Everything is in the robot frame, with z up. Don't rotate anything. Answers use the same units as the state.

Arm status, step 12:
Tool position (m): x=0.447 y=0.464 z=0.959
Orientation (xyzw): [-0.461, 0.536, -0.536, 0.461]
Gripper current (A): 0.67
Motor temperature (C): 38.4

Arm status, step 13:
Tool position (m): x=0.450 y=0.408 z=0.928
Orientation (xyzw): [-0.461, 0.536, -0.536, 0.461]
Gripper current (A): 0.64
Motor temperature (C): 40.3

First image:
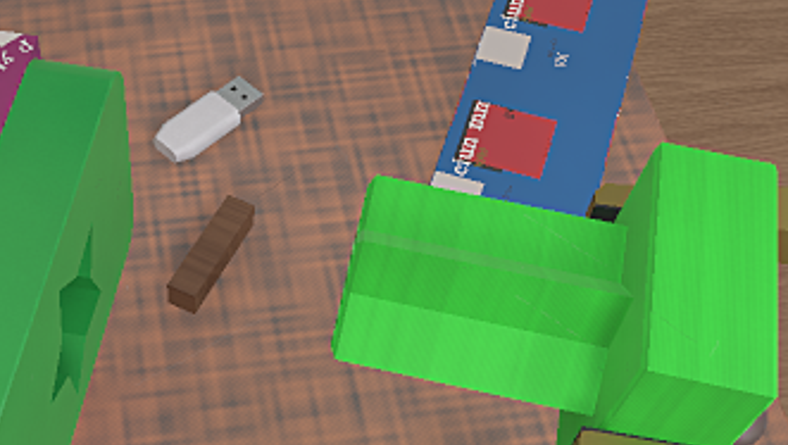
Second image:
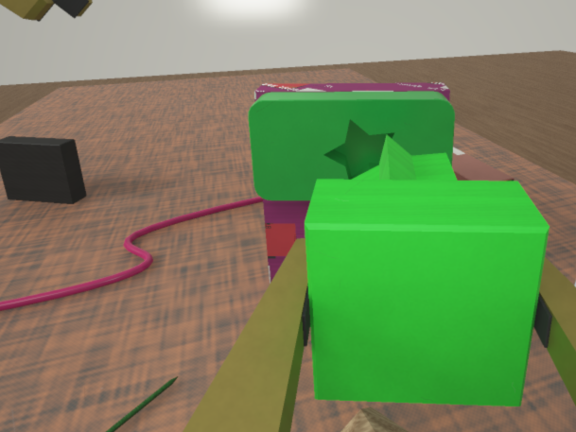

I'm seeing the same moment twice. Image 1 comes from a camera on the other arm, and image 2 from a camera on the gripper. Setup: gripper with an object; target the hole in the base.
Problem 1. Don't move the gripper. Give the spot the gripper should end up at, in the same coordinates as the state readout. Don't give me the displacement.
x=0.450 y=0.408 z=0.928

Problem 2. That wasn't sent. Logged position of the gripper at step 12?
x=0.447 y=0.464 z=0.959

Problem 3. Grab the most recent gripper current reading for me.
0.64 A
